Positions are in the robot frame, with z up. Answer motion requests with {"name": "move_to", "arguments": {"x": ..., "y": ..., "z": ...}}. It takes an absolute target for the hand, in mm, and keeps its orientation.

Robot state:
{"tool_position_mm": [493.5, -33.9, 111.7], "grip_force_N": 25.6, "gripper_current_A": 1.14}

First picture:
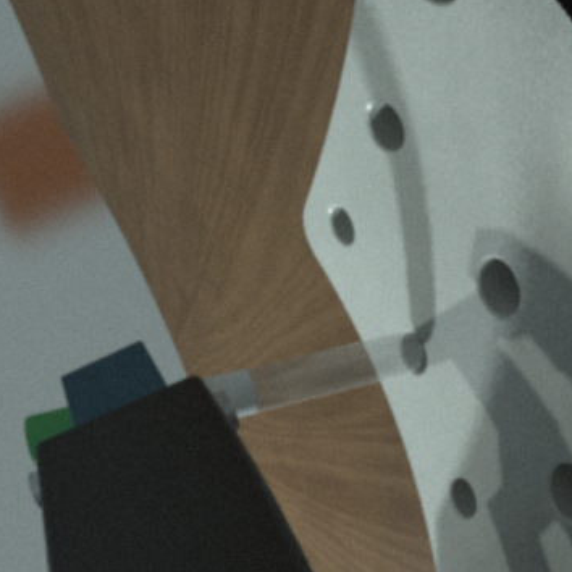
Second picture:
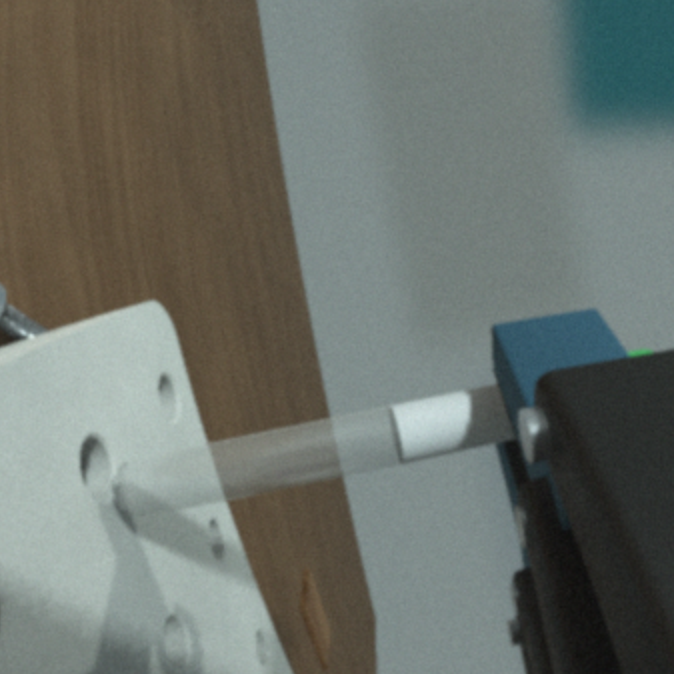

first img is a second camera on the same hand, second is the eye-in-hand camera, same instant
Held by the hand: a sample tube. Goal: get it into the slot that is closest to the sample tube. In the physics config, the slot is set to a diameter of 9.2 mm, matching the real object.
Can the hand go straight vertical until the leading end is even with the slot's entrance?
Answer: {"name": "move_to", "arguments": {"x": 493.5, "y": -33.9, "z": 110.6}}
